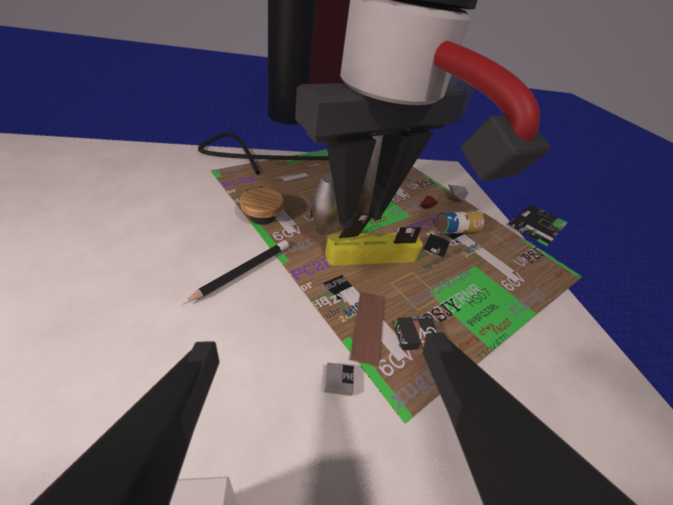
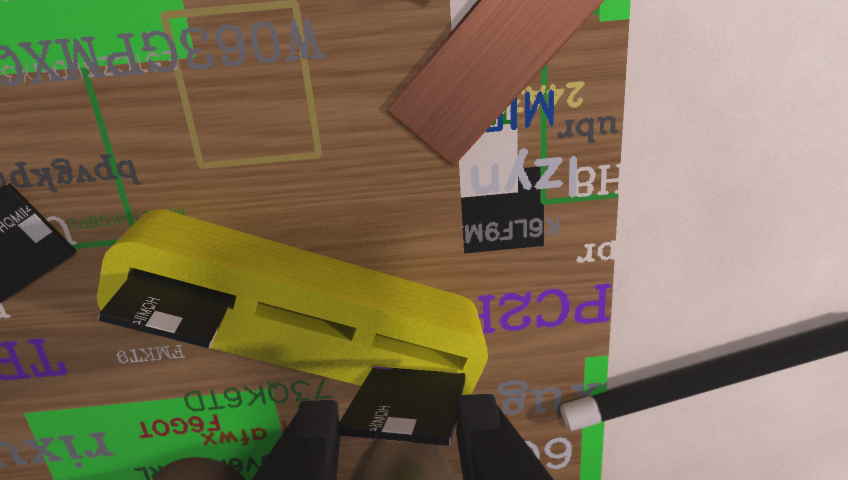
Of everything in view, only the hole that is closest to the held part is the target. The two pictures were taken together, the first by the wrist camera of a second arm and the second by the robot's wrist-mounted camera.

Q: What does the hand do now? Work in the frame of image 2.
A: Swing the held part's back end 12 degrees right and 14 degrees away from the camera, pivoting on its leading end. Twist it 20 degrees clockwise, as seen from its back end. Move the held part 1 mm towards the camera. Then push it straight in.
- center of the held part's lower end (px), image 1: (348, 236)
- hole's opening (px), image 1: (347, 243)
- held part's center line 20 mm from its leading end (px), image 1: (357, 223)
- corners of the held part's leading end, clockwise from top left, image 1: (338, 237), (356, 235), (357, 236), (339, 238)
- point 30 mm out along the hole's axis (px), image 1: (352, 219)
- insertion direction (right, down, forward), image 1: [-0.14, 0.73, 0.67]
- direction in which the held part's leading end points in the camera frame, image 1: [-0.43, 0.61, 0.67]
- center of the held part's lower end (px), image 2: (418, 373)
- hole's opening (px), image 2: (419, 352)
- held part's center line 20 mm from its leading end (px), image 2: (403, 409)
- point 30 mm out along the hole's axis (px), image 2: (426, 430)
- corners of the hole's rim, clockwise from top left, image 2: (375, 333), (467, 358), (462, 370), (370, 346)
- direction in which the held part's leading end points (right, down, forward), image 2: [0.16, -0.19, 0.97]
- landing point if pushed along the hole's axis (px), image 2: (417, 355)
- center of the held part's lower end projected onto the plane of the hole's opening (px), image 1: (347, 242)
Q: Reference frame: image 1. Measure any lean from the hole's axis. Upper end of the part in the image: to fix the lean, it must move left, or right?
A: left
